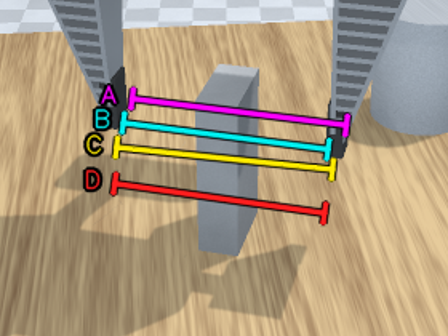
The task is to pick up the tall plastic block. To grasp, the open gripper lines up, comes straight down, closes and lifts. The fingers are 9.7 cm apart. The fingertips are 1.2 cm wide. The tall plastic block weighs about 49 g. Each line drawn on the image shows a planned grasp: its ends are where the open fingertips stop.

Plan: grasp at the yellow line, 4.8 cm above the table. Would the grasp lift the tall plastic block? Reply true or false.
true
